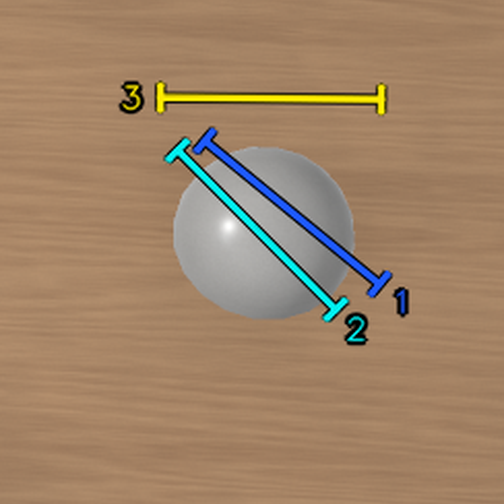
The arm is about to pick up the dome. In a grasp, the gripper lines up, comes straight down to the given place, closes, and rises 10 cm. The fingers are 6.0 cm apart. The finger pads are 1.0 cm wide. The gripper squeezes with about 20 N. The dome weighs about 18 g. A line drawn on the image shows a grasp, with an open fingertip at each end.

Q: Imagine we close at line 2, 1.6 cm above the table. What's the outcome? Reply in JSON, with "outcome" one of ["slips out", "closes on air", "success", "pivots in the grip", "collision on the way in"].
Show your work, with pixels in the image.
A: Open fingertips: (177, 150) and (335, 309)
Way in: clear.
The fingers overlap it by 0.8 cm from their tips.
They meet a corner or a slope.
That's too steep for friction to hold.
Answer: {"outcome": "slips out"}
